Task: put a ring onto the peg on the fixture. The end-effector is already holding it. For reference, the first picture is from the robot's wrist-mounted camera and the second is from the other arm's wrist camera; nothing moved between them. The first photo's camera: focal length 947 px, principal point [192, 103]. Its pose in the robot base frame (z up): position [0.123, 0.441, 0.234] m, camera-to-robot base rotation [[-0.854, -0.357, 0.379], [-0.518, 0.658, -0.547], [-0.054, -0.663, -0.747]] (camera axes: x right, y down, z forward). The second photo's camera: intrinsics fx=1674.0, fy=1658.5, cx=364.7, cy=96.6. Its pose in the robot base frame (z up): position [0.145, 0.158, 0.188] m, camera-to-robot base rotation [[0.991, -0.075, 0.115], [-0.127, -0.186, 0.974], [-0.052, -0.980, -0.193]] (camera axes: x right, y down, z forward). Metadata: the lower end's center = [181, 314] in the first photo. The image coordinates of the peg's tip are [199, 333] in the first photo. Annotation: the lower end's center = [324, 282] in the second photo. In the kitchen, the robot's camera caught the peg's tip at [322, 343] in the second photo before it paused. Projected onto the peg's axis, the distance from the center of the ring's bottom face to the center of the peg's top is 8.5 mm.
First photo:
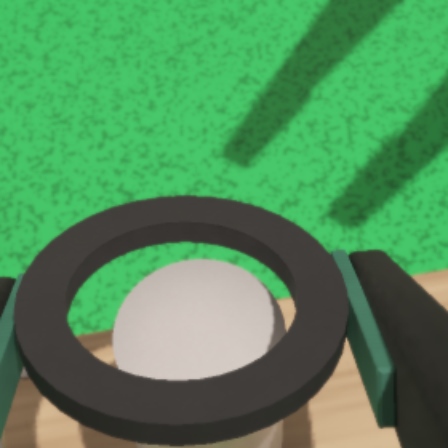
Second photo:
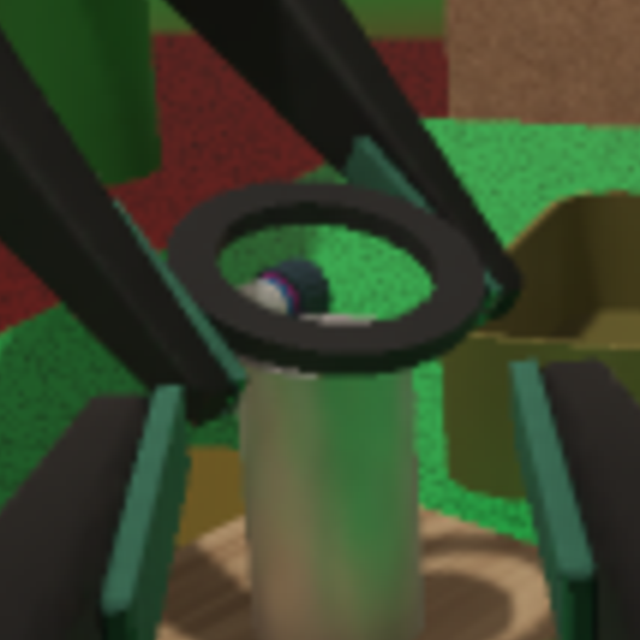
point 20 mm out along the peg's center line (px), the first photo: [191, 260]
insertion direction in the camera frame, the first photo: [0.05, 0.66, 0.75]
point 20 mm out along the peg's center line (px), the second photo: [314, 210]
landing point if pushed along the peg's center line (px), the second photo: [327, 338]
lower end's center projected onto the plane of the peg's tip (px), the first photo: [185, 343]

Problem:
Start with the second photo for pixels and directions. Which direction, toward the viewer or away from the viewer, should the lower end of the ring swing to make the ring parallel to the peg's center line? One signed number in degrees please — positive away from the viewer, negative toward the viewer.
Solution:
-16

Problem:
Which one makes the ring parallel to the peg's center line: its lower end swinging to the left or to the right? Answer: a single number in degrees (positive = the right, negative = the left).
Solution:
9

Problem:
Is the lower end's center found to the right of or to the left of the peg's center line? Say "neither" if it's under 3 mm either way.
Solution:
neither

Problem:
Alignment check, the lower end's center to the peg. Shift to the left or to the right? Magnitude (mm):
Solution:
left, 0.8 mm

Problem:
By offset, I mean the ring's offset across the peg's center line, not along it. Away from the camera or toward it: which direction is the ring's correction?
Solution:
Toward the camera.

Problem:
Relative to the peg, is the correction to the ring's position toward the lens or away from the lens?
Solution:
Toward the lens

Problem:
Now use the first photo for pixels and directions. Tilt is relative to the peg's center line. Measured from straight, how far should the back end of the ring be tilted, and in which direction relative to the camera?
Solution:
18°, toward the camera

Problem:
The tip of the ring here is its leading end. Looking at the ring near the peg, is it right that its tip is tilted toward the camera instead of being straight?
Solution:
Yes

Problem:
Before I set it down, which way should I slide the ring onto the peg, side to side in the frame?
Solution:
Right

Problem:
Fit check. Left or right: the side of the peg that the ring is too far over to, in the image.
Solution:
Left
